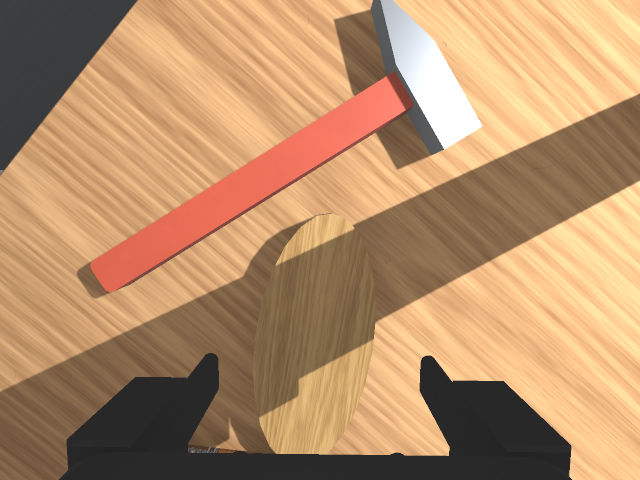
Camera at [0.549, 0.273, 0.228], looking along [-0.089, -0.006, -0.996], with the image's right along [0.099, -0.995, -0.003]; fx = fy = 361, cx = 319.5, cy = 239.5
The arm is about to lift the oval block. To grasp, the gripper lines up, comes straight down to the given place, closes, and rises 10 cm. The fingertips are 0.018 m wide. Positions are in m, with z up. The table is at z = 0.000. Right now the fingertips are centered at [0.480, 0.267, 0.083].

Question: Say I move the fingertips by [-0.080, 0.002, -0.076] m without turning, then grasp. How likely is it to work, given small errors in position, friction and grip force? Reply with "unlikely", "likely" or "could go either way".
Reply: unlikely

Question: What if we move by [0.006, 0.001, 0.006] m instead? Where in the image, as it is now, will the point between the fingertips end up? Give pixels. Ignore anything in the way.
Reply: [318, 366]

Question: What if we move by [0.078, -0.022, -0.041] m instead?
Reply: [378, 194]

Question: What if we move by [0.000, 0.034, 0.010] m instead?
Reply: [231, 376]
